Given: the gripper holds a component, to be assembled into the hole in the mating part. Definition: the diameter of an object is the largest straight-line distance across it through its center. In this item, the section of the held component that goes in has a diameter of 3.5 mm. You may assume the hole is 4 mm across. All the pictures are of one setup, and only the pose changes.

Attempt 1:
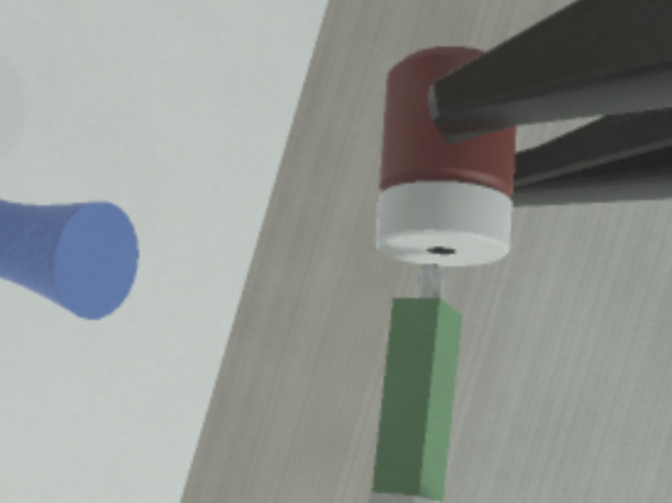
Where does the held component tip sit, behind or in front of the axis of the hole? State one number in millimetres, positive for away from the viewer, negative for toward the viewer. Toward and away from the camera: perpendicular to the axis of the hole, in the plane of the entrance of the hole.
+0.5
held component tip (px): (432, 266)
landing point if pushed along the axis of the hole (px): (433, 251)
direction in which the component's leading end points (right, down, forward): [0.11, -0.99, 0.08]

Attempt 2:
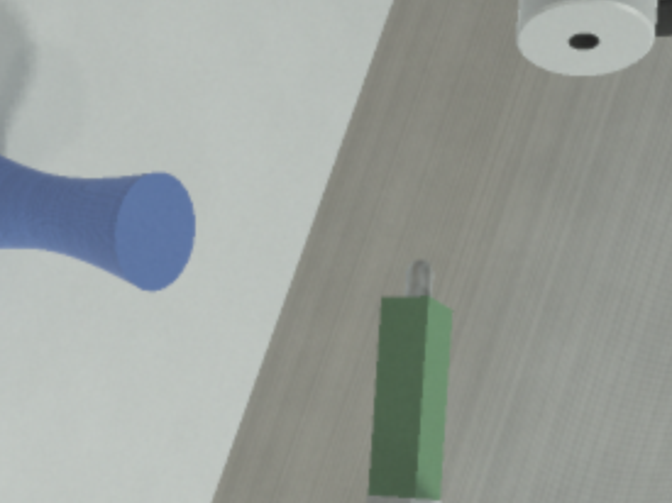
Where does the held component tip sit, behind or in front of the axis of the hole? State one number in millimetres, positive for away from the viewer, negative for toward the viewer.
+3.1
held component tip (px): (420, 262)
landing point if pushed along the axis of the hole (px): (443, 47)
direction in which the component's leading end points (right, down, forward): [0.07, -1.00, 0.03]

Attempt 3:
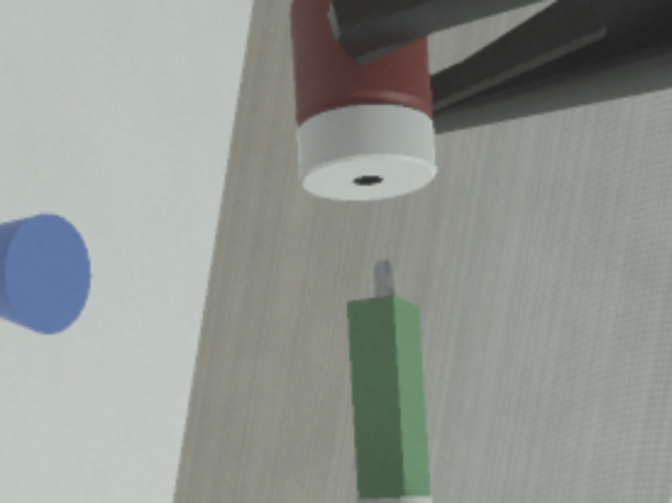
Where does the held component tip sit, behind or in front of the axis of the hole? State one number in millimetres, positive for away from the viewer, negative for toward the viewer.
+2.3
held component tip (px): (381, 262)
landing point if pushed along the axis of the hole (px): (376, 185)
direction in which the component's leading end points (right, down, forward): [-0.06, -1.00, 0.04]

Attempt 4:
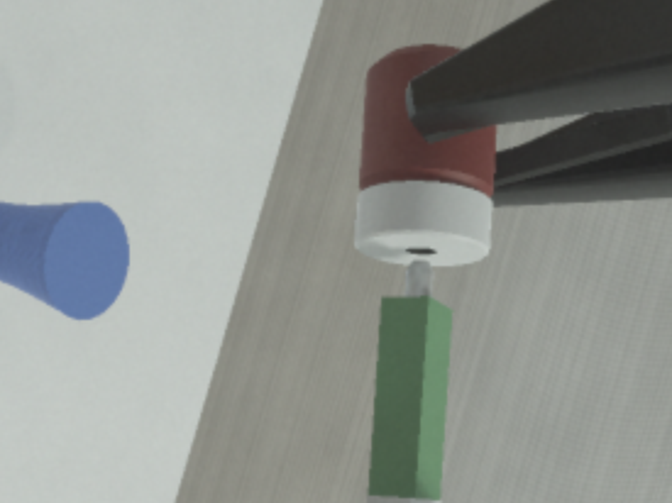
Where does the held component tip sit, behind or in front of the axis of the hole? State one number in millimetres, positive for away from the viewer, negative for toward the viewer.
0.0
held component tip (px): (420, 262)
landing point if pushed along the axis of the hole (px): (421, 251)
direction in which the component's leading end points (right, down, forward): [0.07, -1.00, 0.03]

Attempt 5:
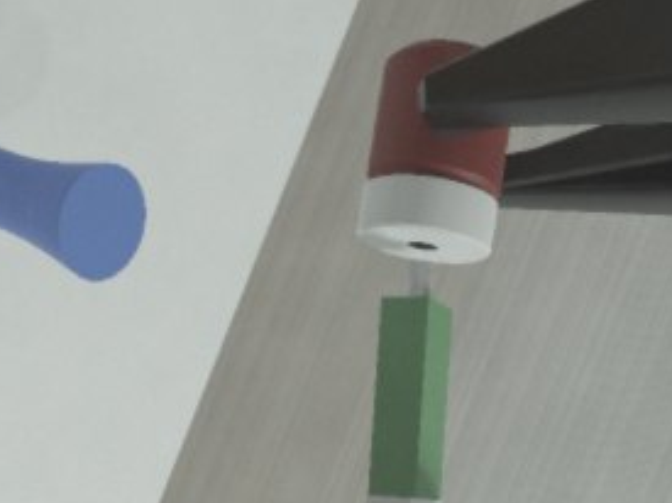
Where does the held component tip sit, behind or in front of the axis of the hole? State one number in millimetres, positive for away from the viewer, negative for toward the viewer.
0.0
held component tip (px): (420, 262)
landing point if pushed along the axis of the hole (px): (423, 246)
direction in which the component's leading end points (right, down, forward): [0.07, -1.00, 0.03]

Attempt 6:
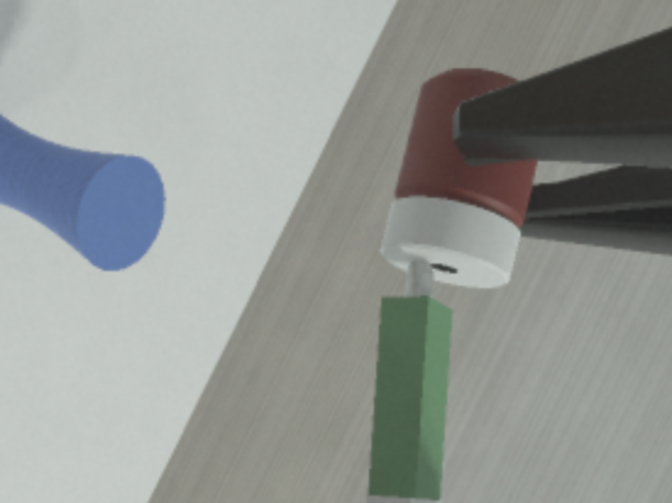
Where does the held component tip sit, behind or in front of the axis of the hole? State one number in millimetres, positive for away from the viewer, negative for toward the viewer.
-2.6
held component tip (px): (420, 262)
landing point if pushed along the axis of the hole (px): (421, 258)
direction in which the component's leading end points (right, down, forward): [0.07, -1.00, 0.03]

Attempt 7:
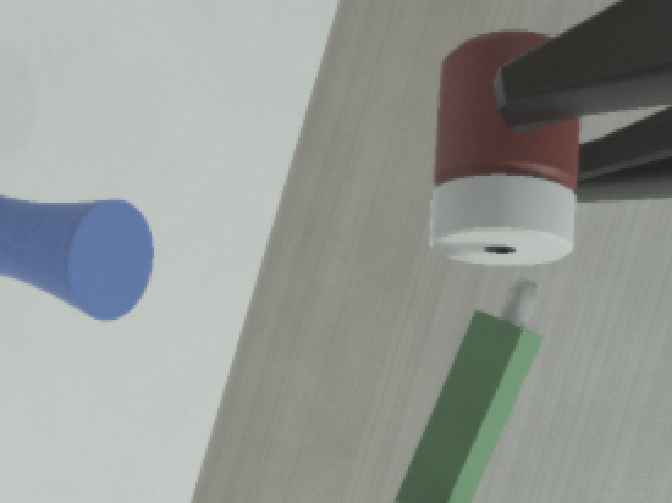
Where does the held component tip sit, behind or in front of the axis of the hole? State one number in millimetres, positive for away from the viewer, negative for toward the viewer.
-1.8
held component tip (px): (529, 281)
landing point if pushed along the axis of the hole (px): (531, 246)
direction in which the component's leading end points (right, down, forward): [0.37, -0.91, -0.20]

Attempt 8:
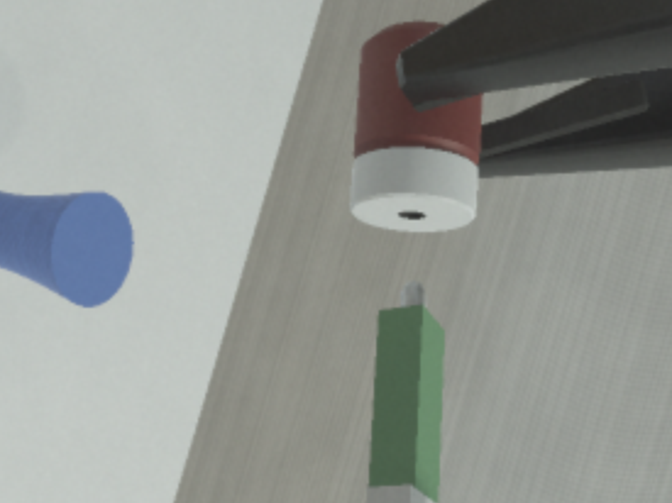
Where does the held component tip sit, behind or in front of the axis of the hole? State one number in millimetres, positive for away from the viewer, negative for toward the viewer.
+1.5
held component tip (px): (414, 285)
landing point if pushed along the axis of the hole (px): (418, 218)
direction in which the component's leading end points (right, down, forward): [0.06, -0.96, 0.28]
